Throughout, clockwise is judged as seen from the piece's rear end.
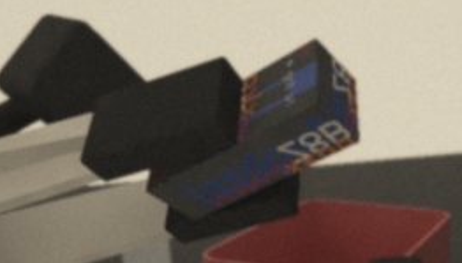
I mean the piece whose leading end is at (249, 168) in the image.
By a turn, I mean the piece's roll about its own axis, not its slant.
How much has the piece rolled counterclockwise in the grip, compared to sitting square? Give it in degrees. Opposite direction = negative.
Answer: -13

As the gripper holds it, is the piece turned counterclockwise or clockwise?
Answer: Clockwise
